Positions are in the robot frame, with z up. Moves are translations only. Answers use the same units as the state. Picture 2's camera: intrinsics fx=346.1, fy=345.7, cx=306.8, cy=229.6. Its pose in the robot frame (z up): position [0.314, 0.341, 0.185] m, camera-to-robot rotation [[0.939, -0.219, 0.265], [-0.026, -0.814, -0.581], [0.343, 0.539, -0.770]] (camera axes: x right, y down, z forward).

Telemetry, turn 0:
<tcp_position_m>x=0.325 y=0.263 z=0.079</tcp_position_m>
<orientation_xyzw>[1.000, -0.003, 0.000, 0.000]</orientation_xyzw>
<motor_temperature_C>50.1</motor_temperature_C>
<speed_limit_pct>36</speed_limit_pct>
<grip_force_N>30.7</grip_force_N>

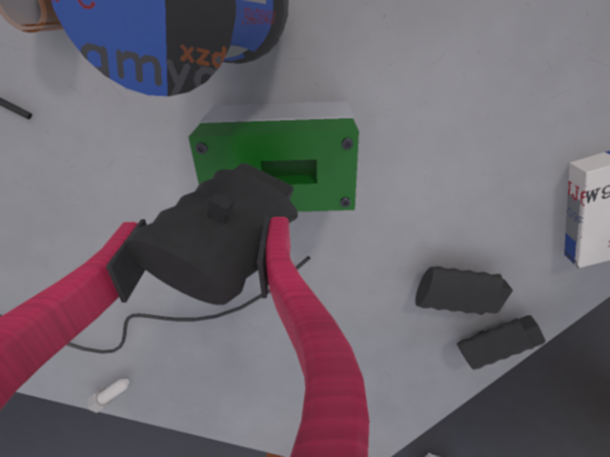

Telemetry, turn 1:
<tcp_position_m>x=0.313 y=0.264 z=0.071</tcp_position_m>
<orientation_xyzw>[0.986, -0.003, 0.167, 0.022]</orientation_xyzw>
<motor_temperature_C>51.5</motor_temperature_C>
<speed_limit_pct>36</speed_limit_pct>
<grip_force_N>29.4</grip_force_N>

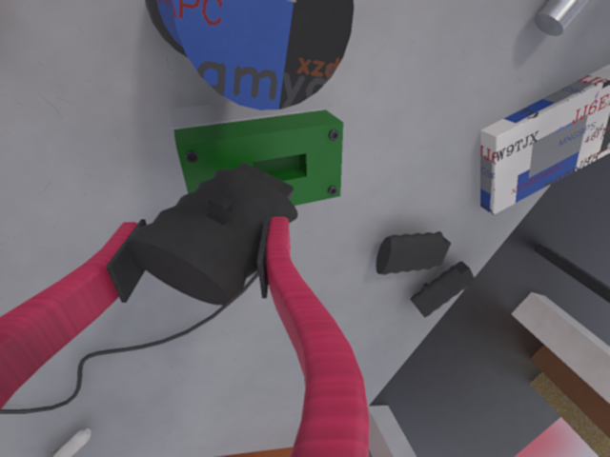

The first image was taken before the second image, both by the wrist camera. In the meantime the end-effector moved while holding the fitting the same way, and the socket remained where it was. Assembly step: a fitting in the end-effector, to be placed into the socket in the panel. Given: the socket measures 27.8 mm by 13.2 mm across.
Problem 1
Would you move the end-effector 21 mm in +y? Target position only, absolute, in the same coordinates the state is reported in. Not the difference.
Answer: x=0.313 y=0.285 z=0.071
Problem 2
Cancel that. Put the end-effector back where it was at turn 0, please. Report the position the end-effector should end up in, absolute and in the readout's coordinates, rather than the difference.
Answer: x=0.325 y=0.263 z=0.079
